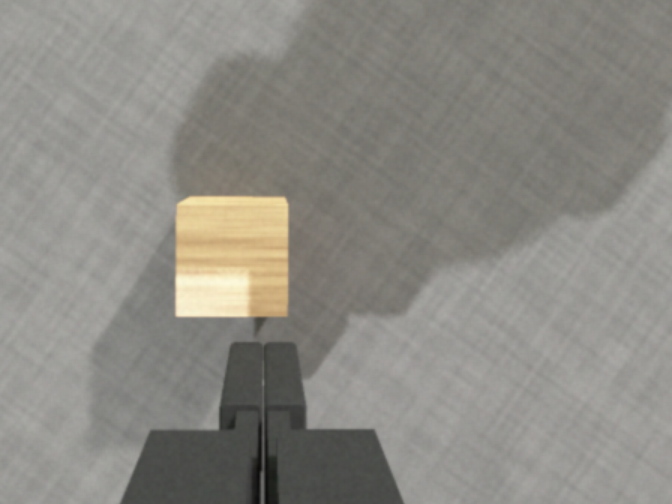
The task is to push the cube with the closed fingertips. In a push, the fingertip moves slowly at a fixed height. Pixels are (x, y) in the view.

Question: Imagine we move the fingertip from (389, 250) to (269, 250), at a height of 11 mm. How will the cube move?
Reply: It slides along with almost no turn.
